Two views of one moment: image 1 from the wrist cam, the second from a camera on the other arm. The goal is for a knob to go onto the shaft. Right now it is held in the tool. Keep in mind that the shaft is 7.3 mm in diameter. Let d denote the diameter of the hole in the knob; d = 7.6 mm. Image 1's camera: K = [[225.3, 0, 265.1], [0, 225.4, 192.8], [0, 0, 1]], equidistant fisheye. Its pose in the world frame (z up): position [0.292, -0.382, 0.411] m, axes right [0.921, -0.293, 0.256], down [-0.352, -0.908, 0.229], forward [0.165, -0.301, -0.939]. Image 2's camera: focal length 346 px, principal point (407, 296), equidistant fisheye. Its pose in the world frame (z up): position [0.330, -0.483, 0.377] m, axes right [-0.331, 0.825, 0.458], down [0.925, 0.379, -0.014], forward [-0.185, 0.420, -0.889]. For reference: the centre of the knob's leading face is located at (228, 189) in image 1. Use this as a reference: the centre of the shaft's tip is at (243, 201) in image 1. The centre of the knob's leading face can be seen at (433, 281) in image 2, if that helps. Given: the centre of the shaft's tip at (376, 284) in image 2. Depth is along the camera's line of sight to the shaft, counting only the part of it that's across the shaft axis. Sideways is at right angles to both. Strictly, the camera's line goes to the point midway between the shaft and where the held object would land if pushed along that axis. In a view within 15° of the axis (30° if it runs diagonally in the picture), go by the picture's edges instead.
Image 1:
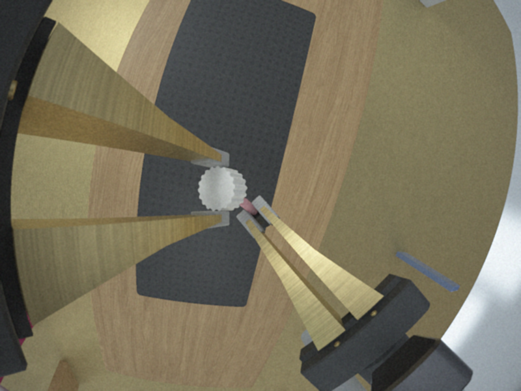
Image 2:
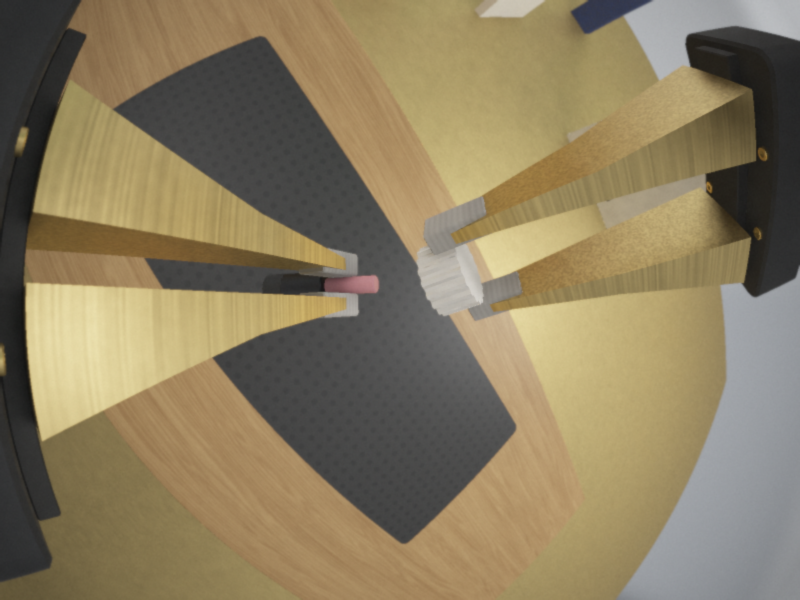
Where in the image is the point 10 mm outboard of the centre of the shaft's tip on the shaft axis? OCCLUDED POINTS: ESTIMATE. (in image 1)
(237, 197)
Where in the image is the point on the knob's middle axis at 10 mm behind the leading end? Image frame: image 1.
(220, 188)
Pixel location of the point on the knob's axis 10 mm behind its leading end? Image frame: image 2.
(456, 273)
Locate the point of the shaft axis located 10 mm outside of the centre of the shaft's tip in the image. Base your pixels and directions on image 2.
(399, 283)
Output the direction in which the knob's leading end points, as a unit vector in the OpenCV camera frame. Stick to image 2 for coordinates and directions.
[-0.86, 0.31, 0.40]
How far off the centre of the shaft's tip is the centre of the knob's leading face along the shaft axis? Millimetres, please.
24 mm
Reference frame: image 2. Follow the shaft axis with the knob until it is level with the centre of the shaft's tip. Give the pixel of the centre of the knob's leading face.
(376, 284)
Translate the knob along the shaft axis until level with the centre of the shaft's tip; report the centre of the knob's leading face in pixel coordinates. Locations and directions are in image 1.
(243, 201)
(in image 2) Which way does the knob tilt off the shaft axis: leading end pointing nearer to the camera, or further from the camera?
further
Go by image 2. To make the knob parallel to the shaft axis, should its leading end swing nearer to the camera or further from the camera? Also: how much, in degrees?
nearer, 12°
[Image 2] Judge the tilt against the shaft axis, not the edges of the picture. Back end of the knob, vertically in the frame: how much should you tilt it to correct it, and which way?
17°, down
